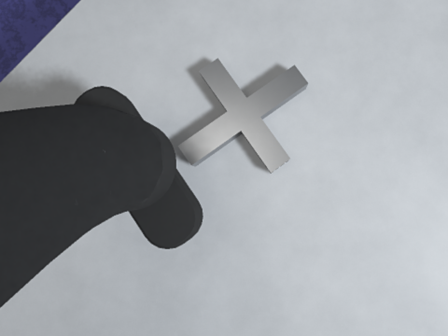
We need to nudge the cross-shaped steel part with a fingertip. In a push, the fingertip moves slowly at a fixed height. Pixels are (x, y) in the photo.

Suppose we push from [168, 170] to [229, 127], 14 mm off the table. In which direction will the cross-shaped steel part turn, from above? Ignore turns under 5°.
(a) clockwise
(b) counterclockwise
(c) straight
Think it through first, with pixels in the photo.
In the photo, it goes mostly right.
The center of mass is at [244, 116].
The push's line passes through the center of mass.
Pushing right, through the center of mass, slides it with almost no turn.
Answer: c
